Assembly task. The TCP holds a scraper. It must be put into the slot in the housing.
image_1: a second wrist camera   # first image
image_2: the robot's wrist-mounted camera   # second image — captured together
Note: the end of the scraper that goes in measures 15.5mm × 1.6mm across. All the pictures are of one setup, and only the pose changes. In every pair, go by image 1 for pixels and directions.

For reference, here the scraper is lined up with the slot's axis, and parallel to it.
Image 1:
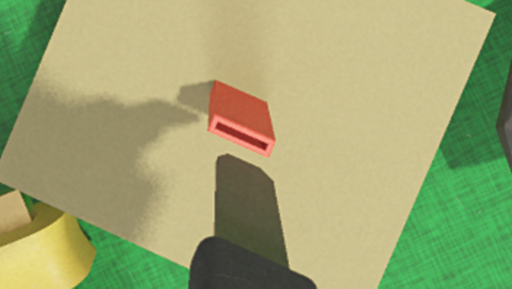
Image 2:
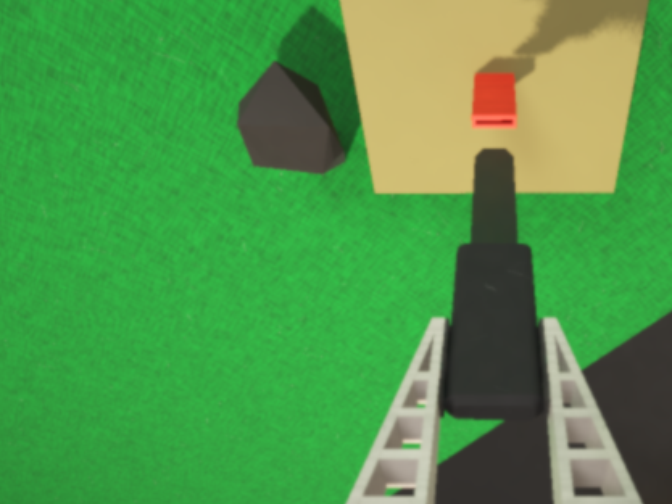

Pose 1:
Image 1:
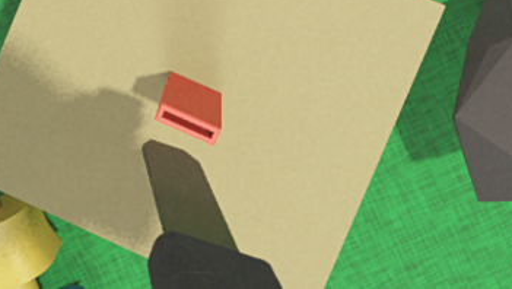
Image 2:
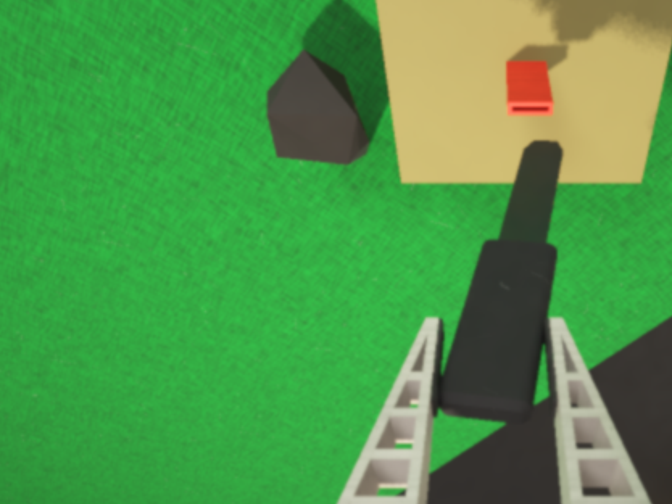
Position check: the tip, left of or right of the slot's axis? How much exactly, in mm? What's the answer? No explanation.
4 mm left
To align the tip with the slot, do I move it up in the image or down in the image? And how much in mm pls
2 mm down
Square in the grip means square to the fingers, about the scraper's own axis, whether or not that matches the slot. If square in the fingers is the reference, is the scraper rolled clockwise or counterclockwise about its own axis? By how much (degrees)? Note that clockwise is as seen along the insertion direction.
3.0° counterclockwise
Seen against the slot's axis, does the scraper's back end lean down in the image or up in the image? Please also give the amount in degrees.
1.9° down
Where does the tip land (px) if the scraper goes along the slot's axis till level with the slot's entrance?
(173, 117)

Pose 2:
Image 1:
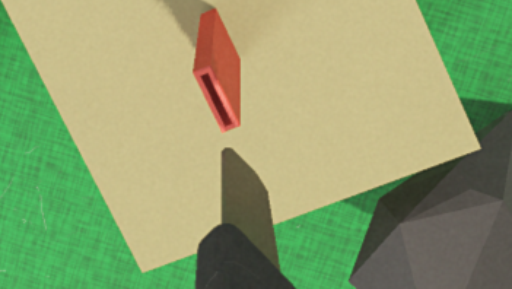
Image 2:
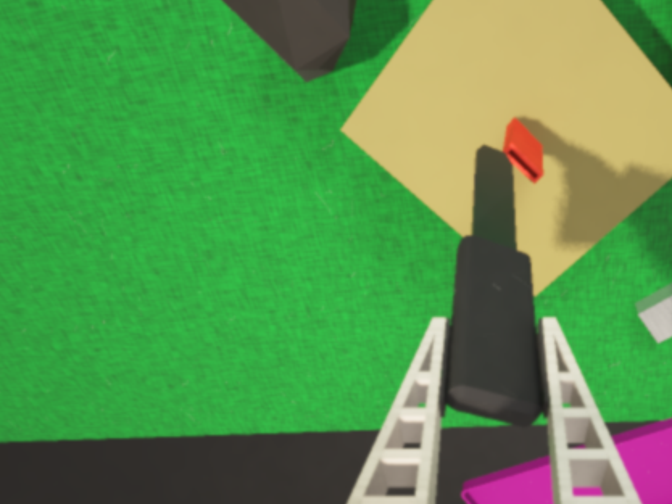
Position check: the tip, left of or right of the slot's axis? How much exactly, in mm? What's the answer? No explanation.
8 mm right
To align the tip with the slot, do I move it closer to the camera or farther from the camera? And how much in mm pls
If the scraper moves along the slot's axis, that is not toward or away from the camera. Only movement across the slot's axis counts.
13 mm closer
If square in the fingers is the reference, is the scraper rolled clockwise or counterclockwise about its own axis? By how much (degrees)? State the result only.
22.2° clockwise
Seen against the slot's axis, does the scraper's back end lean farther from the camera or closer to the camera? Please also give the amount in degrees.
11.7° closer
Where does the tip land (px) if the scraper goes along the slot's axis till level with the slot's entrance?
(243, 143)

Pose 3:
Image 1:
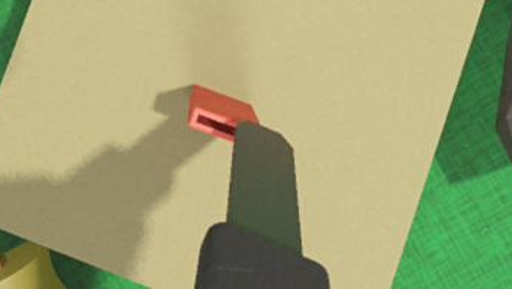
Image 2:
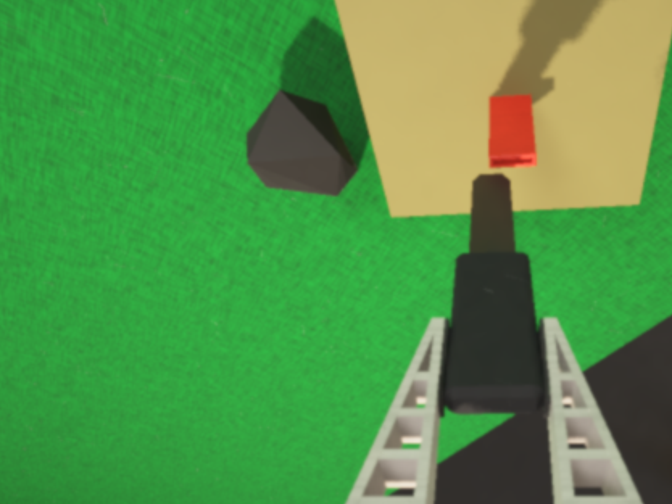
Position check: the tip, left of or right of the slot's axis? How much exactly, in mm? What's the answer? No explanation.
10 mm right
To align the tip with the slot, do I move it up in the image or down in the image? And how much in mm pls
1 mm down
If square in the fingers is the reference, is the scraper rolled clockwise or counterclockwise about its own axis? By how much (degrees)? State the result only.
0.8° counterclockwise
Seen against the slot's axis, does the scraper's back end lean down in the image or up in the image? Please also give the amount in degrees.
10.3° down
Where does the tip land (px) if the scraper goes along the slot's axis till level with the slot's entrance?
(263, 126)

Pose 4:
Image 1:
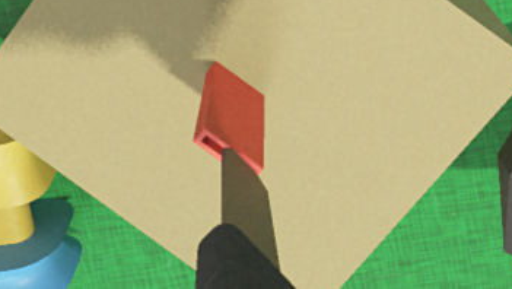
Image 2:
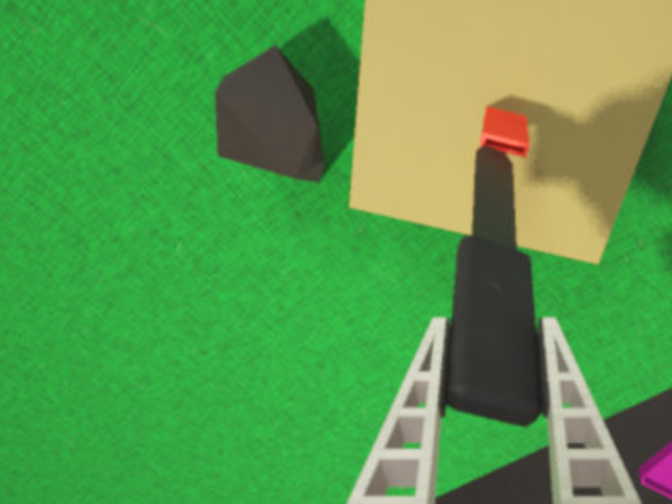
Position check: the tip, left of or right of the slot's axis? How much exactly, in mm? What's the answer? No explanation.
4 mm right
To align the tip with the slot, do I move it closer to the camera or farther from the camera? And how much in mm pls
0 mm
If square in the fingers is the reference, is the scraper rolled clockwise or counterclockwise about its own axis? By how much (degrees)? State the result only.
22.3° clockwise
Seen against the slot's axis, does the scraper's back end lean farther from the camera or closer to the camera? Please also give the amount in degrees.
10.8° closer
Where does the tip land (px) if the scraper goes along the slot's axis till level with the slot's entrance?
(243, 158)
